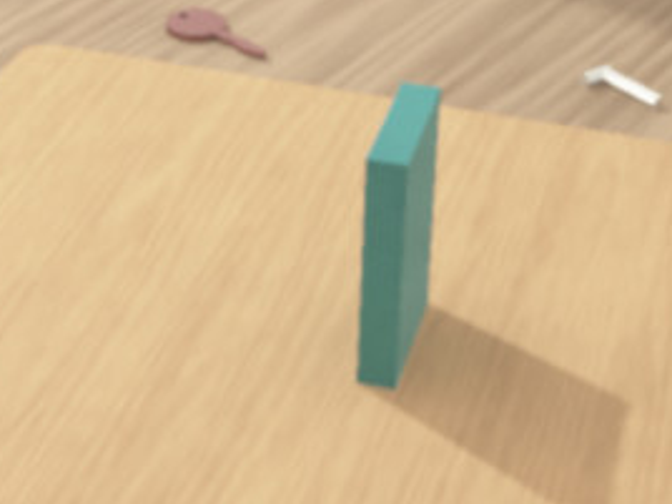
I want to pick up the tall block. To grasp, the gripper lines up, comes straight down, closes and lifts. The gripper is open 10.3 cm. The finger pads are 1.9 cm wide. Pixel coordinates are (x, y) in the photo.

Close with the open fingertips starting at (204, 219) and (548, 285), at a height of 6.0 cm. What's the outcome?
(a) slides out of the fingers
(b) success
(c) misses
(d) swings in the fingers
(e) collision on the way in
c
